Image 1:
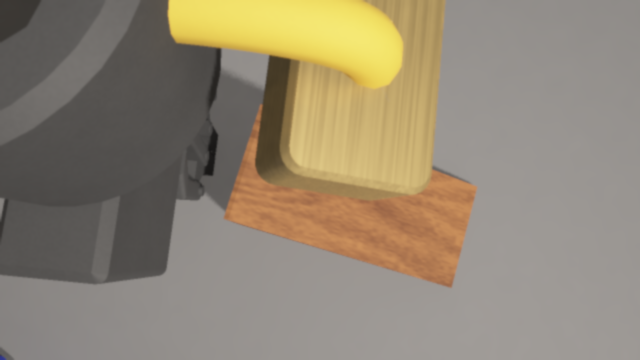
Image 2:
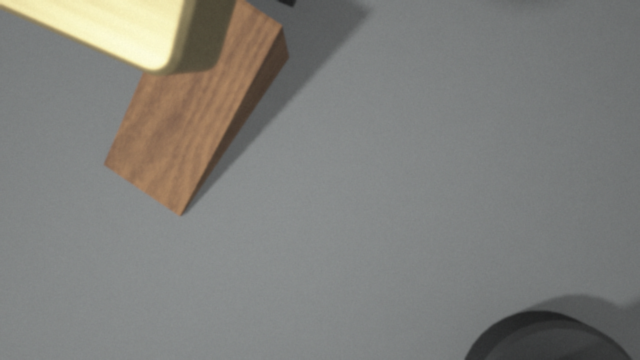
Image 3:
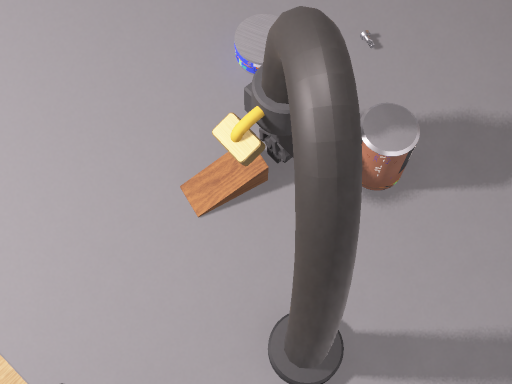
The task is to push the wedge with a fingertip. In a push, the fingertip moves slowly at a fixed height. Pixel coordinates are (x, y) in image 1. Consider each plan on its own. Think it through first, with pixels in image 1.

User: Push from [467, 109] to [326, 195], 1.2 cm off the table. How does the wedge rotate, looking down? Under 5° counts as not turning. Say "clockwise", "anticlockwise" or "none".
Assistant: Center of mass: [328, 193]
The line of the push goes through the center of mass.
The fingertip meets that side 42° from head-on, so it slides along it, and the force ends up left of the center of mass.
That turns it clockwise.
Answer: clockwise

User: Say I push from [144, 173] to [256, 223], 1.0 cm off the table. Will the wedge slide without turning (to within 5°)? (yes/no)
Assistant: Center of mass: [328, 193]
Looking along the push, its line passes 2.6 cm right of the center of mass.
Pushing on the right turns it counterclockwise.
Answer: no

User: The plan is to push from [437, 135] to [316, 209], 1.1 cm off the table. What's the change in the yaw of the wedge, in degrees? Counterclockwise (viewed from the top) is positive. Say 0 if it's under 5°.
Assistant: Center of mass: [328, 193]
Looking along the push, its line passes 0.3 cm left of the center of mass.
The fingertip meets that side 42° from head-on, so it slides along it, and the force ends up left of the center of mass.
That turns it clockwise.
Answer: -29

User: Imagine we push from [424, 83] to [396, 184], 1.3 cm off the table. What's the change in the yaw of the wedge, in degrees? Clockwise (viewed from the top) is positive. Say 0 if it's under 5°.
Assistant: Center of mass: [328, 193]
Looking along the push, its line passes 2.9 cm left of the center of mass.
Pushing on the left turns it clockwise.
Answer: 24

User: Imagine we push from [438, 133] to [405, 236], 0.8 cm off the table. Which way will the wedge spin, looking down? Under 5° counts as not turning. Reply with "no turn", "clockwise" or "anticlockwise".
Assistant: Center of mass: [328, 193]
Looking along the push, its line passes 4.0 cm left of the center of mass.
Pushing on the left turns it clockwise.
Answer: clockwise

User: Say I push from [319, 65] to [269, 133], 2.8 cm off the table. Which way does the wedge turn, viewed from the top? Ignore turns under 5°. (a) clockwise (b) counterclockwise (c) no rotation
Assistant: Center of mass: [328, 193]
Looking along the push, its line passes 3.6 cm right of the center of mass.
Pushing on the right turns it counterclockwise.
Answer: b
